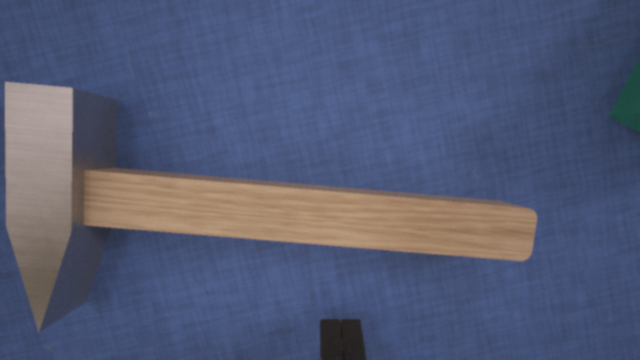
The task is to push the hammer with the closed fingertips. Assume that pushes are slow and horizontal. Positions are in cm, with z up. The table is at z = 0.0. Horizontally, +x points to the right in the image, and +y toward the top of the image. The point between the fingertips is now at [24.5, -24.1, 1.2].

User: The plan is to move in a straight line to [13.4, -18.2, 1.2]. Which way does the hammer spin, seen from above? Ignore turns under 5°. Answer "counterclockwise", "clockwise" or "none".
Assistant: none

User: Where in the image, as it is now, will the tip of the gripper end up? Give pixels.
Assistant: [74, 199]
